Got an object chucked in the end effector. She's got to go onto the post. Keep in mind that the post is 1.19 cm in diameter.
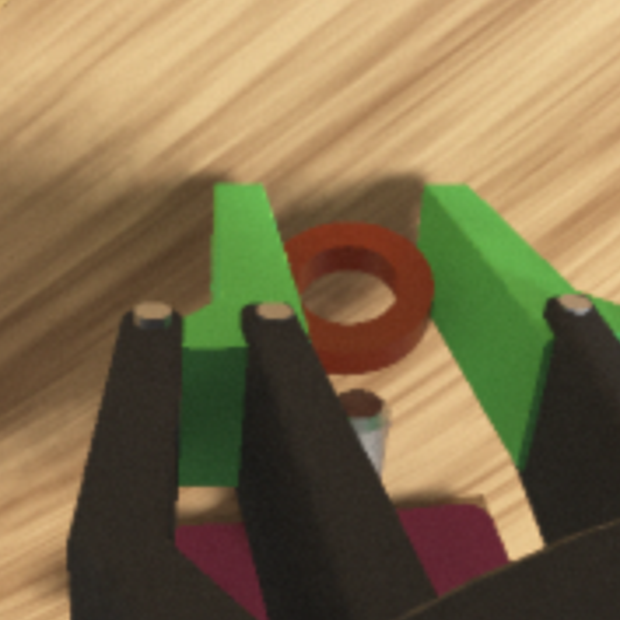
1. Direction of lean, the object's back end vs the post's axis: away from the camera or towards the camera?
Towards

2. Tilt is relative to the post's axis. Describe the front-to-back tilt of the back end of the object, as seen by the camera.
Leaning toward the camera

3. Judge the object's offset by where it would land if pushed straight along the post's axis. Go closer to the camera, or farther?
Closer.

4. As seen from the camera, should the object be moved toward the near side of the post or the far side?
near

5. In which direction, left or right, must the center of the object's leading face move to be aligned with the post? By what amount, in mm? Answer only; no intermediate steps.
3.9 mm right

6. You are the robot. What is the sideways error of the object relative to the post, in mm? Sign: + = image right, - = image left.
-3.9 mm

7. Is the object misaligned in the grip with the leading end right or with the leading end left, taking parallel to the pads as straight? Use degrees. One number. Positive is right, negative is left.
8
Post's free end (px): [359, 403]
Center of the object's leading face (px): [347, 307]
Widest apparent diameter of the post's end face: 48 px
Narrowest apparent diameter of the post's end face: 30 px
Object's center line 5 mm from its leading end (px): [347, 290]
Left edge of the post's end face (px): [335, 401]
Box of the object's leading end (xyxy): [263, 246, 430, 376]
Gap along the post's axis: 9.6 mm
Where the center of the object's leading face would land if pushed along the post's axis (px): [343, 350]
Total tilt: 18 degrees
